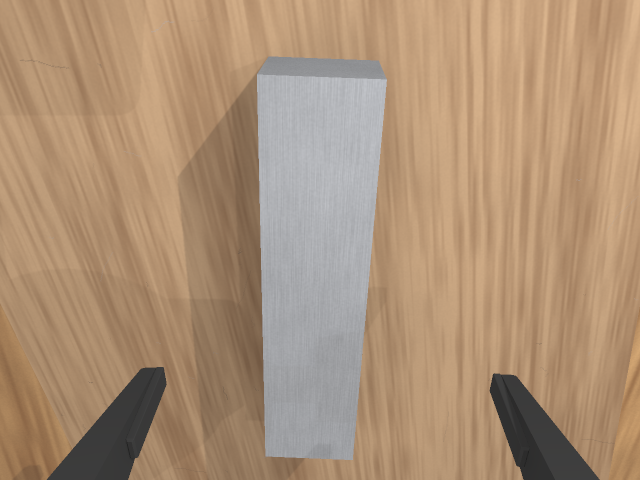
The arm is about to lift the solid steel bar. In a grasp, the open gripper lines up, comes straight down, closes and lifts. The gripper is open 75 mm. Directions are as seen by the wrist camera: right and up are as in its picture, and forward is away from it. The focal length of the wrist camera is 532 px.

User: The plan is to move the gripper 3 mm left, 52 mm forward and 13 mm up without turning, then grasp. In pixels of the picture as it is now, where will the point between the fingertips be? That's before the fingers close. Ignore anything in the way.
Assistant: (315, 296)

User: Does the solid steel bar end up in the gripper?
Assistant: Yes

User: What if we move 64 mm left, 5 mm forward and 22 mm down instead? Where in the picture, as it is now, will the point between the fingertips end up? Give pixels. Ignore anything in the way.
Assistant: (59, 463)

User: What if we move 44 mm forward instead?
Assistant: (325, 340)

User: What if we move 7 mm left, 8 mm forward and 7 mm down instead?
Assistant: (298, 398)

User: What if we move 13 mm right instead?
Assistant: (384, 378)

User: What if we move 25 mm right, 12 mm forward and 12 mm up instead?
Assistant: (423, 319)

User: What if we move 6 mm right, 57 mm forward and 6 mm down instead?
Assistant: (344, 352)

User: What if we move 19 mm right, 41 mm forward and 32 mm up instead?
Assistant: (386, 240)

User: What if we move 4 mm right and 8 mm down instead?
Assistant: (344, 411)
